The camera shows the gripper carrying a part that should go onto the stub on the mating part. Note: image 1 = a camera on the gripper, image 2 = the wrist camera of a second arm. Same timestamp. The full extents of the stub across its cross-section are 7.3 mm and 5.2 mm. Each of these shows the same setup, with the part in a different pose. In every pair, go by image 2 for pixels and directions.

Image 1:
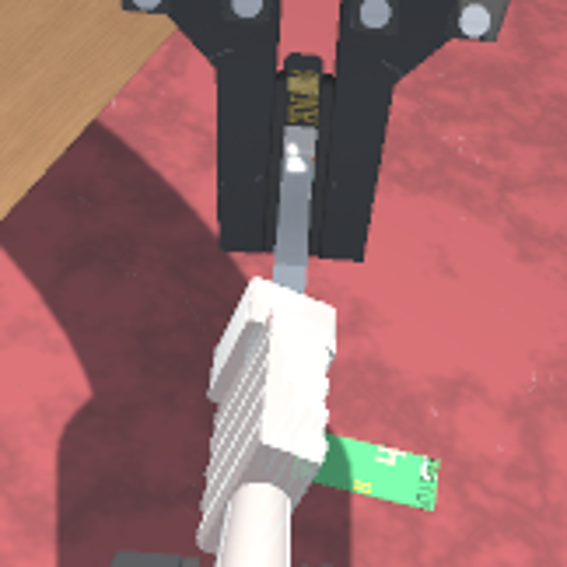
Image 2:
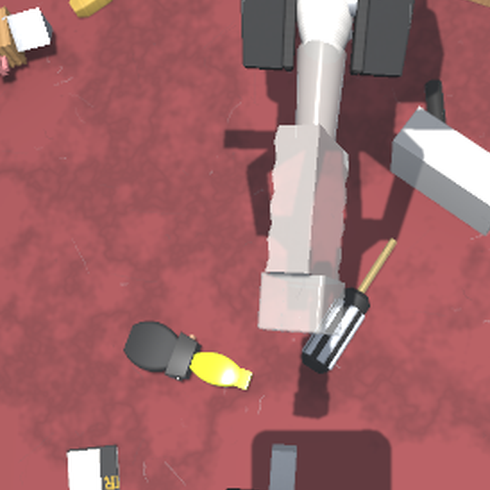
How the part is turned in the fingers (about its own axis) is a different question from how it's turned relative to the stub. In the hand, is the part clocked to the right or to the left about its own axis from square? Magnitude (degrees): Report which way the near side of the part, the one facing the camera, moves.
left, 20°
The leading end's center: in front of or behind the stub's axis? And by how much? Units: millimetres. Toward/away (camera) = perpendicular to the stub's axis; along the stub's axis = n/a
in front, 7 mm
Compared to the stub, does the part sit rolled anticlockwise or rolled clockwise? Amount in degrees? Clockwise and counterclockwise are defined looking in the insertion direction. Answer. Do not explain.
clockwise, 20°
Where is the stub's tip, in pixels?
(284, 448)
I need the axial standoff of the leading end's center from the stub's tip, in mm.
25 mm

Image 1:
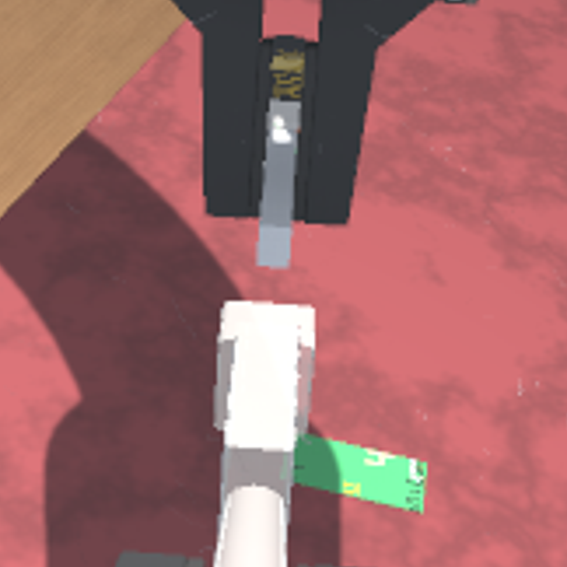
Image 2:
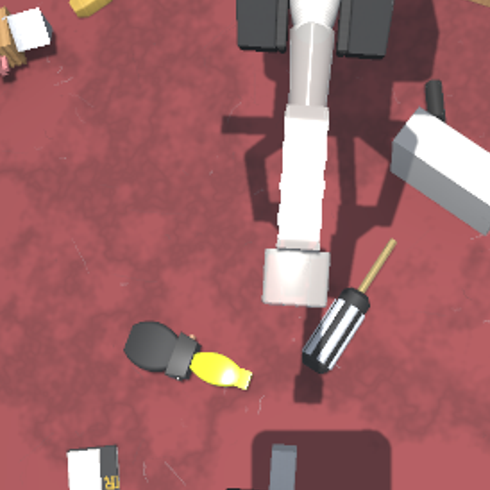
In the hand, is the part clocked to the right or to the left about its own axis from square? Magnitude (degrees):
0°
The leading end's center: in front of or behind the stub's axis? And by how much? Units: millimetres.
0 mm
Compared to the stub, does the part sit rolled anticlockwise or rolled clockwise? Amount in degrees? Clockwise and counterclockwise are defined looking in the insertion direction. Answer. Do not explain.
0°
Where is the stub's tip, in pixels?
(284, 448)
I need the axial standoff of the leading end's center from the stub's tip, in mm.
30 mm

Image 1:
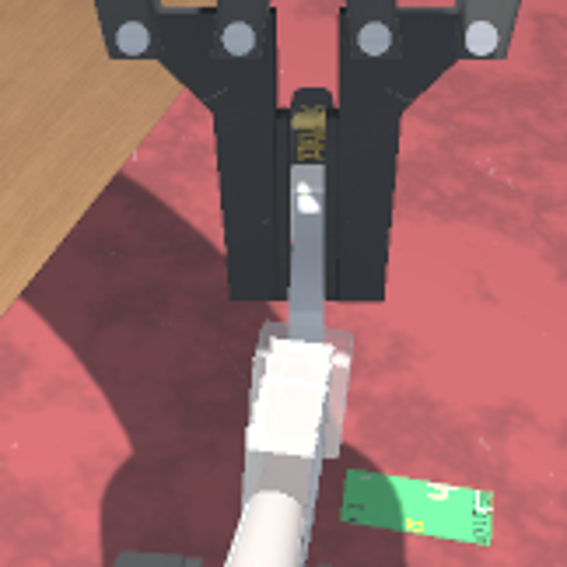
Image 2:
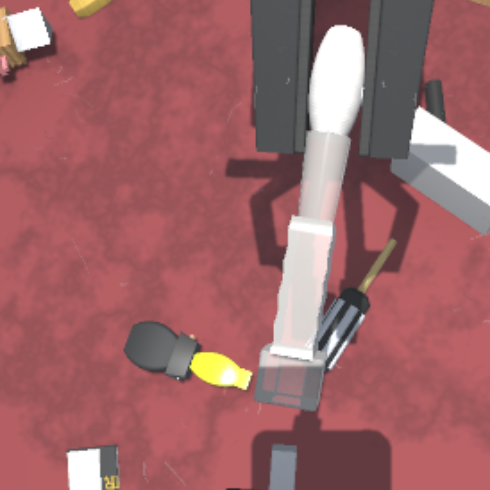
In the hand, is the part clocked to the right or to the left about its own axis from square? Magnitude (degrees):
0°
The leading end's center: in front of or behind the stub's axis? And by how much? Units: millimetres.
0 mm
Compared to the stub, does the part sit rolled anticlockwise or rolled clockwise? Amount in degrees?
clockwise, 5°
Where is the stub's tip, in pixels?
(284, 448)
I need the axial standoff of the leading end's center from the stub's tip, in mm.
10 mm

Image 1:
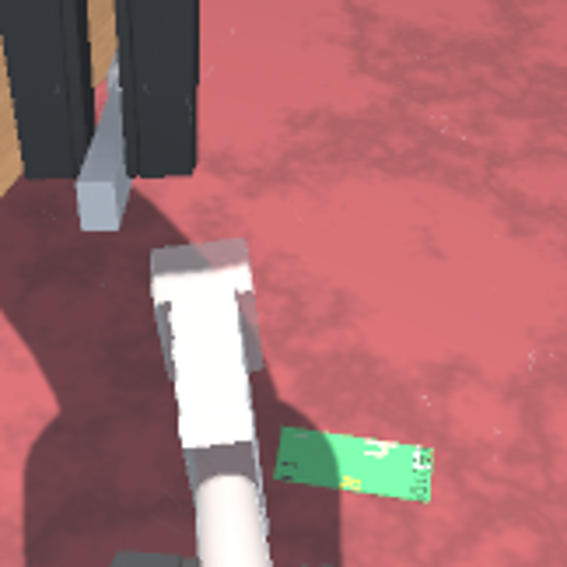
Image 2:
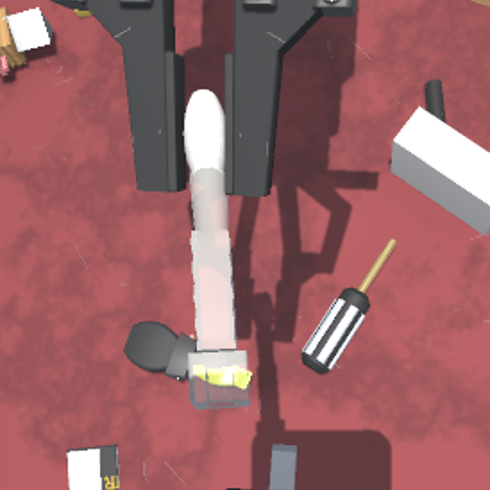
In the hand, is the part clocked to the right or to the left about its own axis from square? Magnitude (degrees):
right, 8°
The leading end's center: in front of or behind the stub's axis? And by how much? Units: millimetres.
behind, 9 mm
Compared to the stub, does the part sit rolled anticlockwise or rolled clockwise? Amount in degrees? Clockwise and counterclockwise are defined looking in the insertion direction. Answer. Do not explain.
anticlockwise, 3°
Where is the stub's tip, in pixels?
(284, 448)
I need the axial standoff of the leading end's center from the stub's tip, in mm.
7 mm
